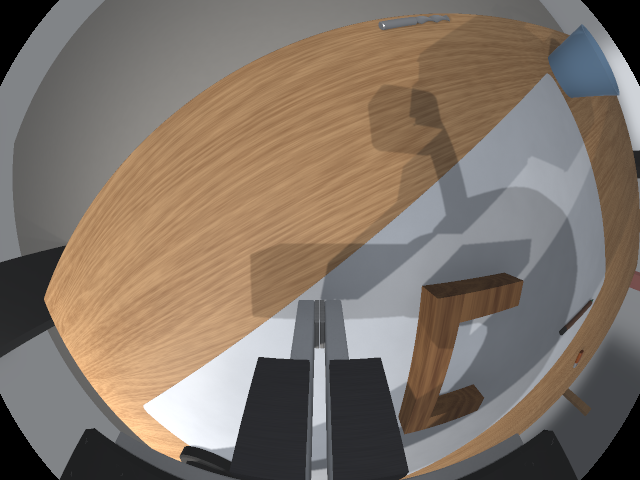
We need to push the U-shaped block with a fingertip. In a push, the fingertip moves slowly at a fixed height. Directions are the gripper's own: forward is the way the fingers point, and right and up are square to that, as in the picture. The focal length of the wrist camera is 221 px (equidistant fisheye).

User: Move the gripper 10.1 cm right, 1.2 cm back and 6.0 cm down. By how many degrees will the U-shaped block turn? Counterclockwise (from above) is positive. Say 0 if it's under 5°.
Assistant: 0

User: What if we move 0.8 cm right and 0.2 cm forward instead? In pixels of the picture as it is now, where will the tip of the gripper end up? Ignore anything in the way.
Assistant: (334, 311)

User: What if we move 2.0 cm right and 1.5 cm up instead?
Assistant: (356, 291)

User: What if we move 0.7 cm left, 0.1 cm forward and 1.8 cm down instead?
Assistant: (308, 334)

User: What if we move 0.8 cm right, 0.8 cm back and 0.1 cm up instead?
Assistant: (334, 322)

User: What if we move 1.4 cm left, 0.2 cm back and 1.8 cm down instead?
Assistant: (296, 338)

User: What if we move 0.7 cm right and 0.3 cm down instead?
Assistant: (331, 317)
